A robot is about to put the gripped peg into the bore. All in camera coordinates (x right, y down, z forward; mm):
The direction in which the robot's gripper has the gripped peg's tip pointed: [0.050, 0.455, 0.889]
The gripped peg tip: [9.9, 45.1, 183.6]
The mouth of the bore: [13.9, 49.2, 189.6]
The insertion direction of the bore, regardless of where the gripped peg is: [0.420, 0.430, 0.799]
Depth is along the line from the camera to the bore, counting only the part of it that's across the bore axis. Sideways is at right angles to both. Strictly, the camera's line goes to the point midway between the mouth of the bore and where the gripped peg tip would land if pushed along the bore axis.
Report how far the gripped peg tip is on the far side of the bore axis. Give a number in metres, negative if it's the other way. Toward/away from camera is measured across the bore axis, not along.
0.001

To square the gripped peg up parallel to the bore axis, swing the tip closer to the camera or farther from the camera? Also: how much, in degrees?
19° closer

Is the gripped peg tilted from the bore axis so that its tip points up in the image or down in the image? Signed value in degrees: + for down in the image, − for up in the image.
11
